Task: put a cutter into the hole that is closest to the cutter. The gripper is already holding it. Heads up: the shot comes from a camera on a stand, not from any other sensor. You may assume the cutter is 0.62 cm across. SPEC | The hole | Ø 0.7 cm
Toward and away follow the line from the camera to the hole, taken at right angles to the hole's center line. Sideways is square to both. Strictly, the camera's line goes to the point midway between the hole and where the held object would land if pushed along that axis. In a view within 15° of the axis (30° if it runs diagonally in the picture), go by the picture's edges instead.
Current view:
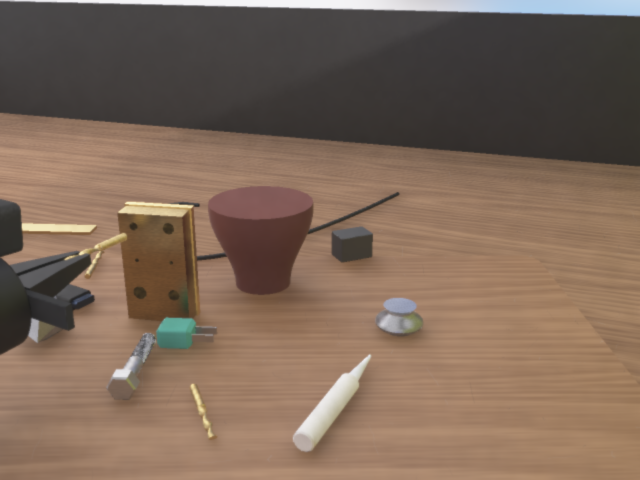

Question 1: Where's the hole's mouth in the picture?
(133,226)

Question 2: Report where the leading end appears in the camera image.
(124,236)

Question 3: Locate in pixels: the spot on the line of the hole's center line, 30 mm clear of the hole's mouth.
(117,239)

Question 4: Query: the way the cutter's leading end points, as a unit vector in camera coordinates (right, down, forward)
[0.49, -0.32, 0.82]

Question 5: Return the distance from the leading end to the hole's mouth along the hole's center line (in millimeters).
14.5 mm

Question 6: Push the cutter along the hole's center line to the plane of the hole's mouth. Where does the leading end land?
(132,230)

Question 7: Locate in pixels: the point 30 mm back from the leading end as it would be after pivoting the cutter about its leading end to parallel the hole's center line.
(108,250)

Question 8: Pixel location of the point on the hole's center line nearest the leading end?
(125,232)

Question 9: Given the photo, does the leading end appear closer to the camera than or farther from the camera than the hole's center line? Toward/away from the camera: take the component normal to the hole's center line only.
farther

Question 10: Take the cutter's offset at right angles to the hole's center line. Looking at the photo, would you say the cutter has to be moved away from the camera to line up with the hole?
No

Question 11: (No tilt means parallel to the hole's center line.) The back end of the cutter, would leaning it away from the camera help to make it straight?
No

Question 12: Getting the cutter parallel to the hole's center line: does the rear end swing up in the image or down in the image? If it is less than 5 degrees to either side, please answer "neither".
down

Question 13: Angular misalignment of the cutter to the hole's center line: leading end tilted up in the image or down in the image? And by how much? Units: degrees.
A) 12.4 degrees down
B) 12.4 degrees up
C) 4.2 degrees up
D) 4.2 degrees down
A

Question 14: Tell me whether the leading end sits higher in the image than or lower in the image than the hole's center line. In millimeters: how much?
lower, 1.6 mm

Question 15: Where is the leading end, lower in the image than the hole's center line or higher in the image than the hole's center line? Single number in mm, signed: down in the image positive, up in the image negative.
1.6
